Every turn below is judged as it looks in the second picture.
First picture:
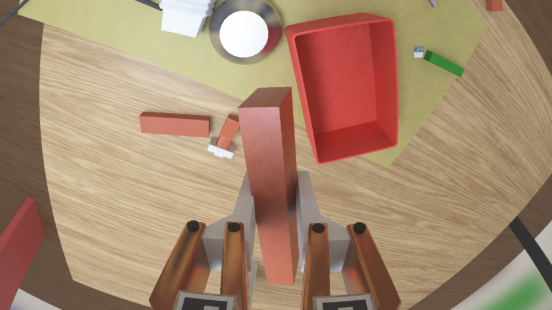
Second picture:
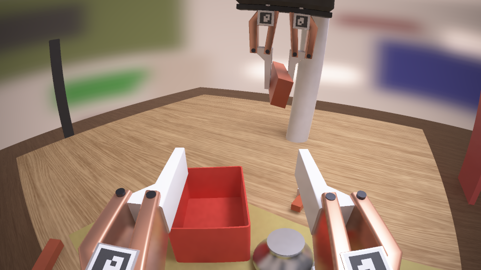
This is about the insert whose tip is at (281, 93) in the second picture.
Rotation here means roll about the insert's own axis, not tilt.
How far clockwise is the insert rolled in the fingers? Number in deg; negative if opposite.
+11

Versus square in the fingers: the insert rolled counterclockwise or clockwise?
Clockwise
